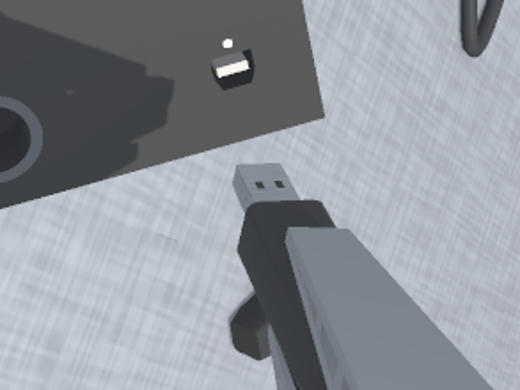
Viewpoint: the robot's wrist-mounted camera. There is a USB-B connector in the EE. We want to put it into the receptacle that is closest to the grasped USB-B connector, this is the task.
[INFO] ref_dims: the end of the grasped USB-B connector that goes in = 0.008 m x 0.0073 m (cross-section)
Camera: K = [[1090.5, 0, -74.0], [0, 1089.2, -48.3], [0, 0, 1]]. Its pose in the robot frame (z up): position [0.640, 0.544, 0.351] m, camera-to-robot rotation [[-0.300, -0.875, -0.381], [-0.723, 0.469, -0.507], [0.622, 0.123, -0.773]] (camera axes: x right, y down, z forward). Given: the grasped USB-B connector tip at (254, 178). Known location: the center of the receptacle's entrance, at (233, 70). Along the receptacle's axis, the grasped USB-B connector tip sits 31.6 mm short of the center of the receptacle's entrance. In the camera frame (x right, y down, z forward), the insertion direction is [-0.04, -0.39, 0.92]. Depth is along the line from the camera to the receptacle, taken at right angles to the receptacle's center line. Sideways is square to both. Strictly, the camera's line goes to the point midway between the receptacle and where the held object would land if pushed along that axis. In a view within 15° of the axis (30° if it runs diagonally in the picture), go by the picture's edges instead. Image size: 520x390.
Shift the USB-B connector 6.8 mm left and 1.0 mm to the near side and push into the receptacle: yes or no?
No. That move goes the wrong way. Swing the USB-B connector's tail end 7° to the near side, pivoting on its tip. Twist it 19° counterclockwise, as seen from its tail end. Shift the USB-B connector 6.8 mm right and 1.0 mm to the near side. Then guide it straight in.

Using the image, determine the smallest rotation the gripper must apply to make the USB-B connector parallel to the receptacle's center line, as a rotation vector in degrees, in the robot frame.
[0, 6, -5]

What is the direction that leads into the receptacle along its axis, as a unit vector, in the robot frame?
[0.00, -0.62, -0.78]

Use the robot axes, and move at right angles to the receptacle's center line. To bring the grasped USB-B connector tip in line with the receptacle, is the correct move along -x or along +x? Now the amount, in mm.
+x, 2.5 mm

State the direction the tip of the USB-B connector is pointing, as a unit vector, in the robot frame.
[0.13, -0.61, -0.78]
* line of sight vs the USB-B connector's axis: 46°
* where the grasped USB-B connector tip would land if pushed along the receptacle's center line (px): (206, 89)
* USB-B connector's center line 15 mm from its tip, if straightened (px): (282, 230)
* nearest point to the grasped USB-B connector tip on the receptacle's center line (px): (286, 157)
